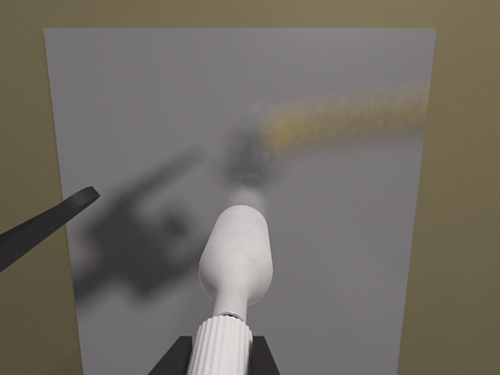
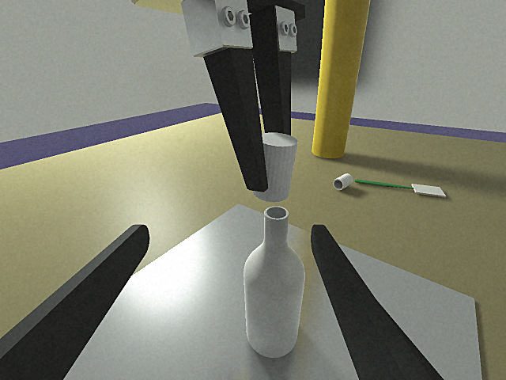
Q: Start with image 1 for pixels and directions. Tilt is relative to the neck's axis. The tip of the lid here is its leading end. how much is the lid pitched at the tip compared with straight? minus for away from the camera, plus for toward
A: +5°
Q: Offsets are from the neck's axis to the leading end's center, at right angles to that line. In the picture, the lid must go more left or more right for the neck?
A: More right
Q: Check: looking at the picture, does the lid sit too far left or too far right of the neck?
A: Too far left
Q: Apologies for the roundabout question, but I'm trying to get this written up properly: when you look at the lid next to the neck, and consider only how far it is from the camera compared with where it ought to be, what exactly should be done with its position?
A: Move it farther from the camera
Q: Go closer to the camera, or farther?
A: Farther.
